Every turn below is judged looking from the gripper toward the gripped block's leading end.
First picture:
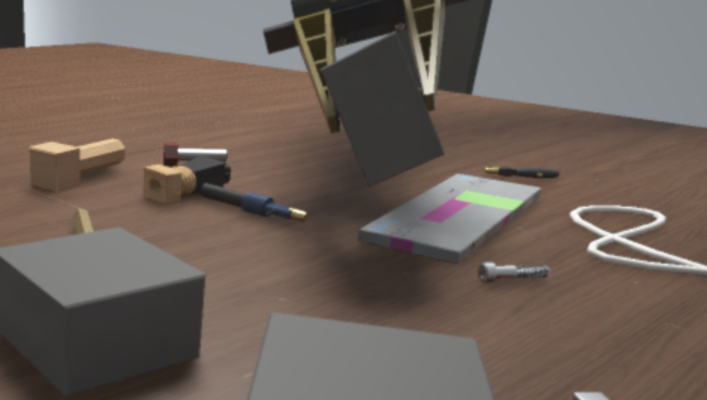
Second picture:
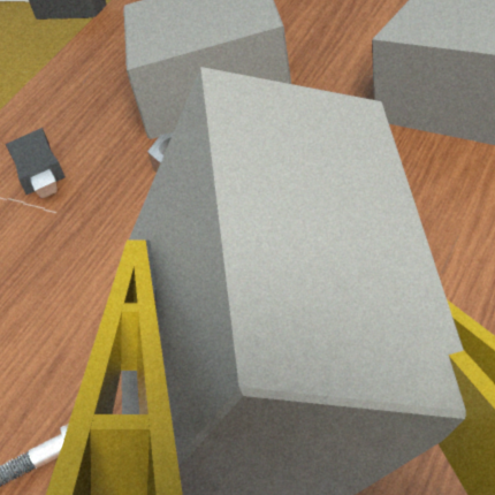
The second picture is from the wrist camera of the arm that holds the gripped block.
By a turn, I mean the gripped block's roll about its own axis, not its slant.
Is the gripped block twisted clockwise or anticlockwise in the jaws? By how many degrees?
13° clockwise
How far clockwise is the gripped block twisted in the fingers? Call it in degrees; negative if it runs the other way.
13
